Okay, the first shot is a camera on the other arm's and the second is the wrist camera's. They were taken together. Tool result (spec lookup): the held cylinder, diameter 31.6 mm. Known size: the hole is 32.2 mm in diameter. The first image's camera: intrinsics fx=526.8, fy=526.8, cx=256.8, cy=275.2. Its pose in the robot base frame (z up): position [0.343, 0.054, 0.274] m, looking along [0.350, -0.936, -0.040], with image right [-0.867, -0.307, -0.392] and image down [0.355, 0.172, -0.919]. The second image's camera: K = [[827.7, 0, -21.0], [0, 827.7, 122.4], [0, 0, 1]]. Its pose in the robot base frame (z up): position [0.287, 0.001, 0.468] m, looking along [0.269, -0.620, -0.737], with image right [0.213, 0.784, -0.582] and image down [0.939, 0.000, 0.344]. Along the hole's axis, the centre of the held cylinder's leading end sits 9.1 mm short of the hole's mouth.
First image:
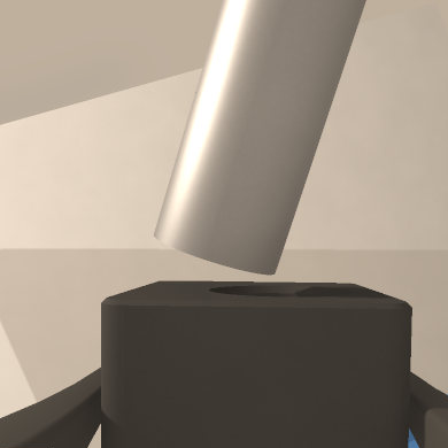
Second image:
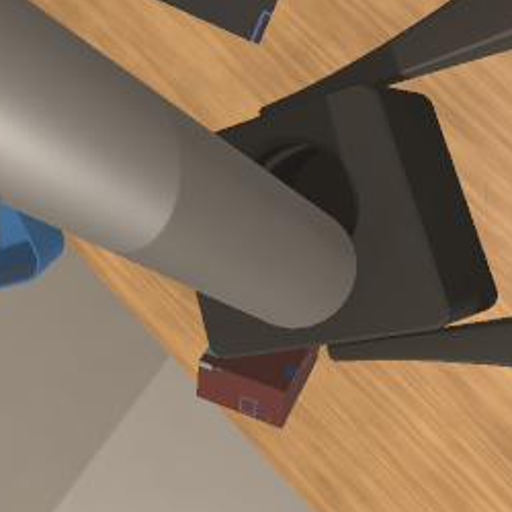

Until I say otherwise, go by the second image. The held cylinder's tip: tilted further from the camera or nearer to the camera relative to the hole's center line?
further
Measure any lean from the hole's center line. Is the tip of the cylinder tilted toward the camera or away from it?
away
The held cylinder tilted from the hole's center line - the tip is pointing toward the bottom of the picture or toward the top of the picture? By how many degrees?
down, 18 degrees
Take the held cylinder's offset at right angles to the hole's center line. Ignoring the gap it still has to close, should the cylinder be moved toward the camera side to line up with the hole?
No
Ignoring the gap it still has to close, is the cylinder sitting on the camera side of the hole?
Yes
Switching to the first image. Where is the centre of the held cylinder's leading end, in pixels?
[215, 253]
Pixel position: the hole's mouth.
[281, 290]
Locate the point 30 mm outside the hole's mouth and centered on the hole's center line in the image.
[283, 169]
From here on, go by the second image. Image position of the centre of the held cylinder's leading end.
[293, 266]
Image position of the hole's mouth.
[290, 202]
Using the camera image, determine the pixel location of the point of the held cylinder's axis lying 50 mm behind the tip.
[195, 210]
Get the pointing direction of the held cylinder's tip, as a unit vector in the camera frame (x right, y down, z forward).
[0.67, 0.36, 0.65]
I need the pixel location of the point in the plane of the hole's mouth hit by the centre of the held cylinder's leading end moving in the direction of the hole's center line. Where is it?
[308, 263]
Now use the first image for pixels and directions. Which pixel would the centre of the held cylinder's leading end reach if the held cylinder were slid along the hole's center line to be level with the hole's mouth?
[214, 289]
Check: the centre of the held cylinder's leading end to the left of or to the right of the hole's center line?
left
